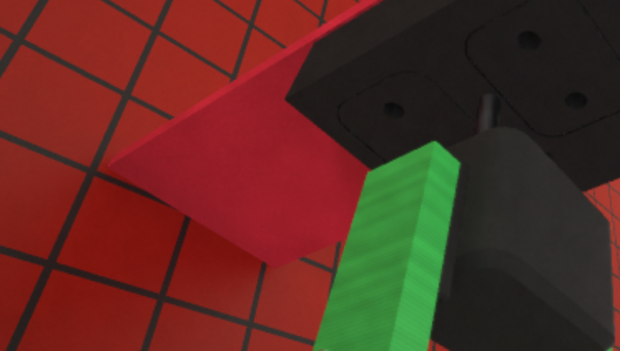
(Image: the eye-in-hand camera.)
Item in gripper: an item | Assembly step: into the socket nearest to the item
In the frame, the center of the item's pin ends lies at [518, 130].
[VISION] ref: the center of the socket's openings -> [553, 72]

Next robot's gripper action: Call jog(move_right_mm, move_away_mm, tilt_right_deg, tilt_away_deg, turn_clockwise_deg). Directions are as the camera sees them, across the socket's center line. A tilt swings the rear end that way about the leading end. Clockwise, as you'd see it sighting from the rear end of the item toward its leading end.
jog(6.2, -3.7, -1, -1, 0)
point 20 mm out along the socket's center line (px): [549, 135]
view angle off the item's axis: 45.1°
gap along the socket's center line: 15.3 mm
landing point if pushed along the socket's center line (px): [524, 82]
